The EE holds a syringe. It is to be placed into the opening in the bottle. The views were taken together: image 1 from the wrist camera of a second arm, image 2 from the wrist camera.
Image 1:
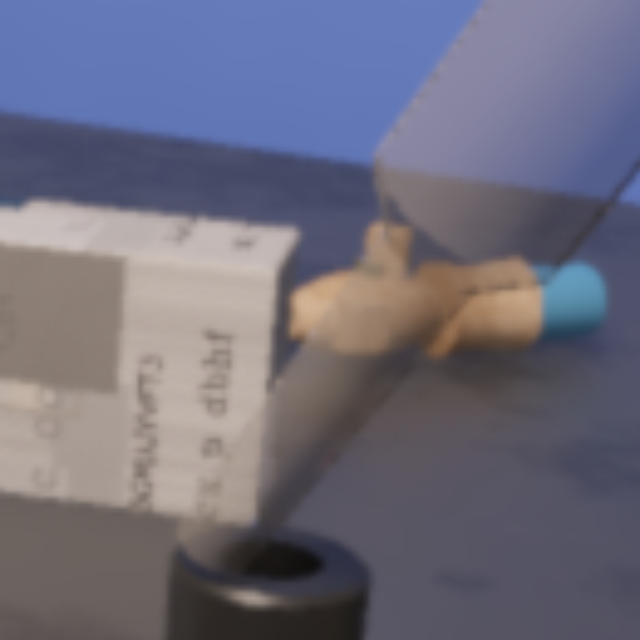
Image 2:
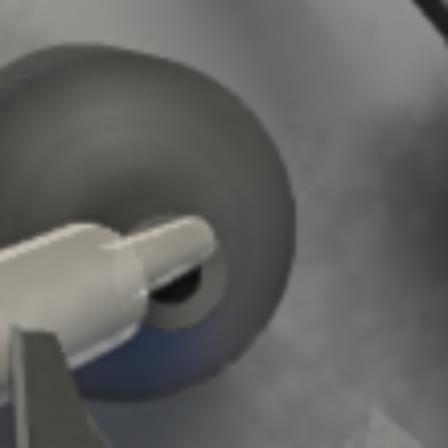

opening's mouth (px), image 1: (270, 559)
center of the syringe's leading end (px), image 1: (211, 546)
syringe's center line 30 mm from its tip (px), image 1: (532, 125)
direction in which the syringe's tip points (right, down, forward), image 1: [-0.49, 0.73, 0.48]
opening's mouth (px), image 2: (171, 274)
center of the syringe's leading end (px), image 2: (193, 240)
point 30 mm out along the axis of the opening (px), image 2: (225, 325)
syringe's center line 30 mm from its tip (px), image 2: (61, 299)
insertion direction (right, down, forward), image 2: [-0.03, 0.02, 1.00]
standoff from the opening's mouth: 1.2 mm
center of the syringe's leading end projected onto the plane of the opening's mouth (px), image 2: (191, 238)
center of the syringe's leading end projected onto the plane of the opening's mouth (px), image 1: (209, 566)

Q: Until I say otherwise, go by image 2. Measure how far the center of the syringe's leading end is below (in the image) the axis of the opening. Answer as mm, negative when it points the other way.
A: -3.4

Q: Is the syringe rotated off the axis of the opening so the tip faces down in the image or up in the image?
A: up

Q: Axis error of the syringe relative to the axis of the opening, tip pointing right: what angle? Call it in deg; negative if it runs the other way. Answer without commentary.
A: +30.3

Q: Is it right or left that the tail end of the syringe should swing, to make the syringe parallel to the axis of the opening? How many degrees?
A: right, 30.3°
